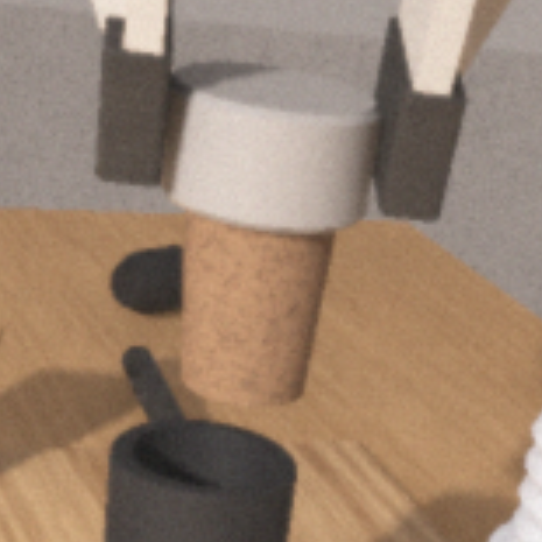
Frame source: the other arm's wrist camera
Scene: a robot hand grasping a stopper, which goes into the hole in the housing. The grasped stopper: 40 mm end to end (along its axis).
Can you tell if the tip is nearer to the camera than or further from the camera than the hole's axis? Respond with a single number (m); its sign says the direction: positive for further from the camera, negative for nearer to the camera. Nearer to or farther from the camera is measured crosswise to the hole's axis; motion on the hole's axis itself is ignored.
+0.0024

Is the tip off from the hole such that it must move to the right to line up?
no
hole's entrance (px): (204, 455)
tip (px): (242, 382)
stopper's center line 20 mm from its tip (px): (258, 243)
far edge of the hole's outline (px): (208, 427)
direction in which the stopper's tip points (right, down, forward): [-0.16, 0.85, 0.51]
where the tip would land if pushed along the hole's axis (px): (234, 452)
